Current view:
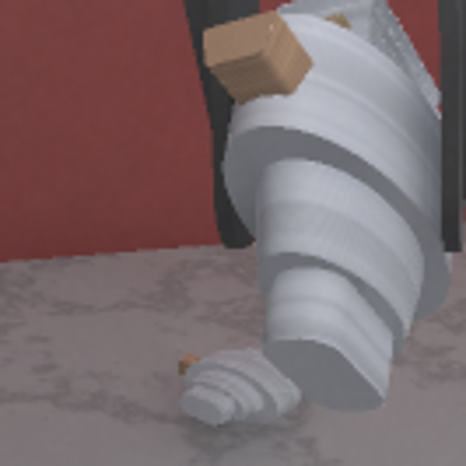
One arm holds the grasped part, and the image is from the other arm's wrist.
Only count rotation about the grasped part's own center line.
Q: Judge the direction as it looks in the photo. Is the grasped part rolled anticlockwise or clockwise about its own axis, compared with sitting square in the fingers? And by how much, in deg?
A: anticlockwise, 17°
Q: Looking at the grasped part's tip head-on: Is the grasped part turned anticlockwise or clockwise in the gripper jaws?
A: anticlockwise
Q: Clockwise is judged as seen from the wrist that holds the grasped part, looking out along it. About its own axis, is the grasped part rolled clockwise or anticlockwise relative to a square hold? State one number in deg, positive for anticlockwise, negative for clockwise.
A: -17
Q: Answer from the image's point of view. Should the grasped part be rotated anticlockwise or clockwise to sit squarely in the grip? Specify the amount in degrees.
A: clockwise, 17°
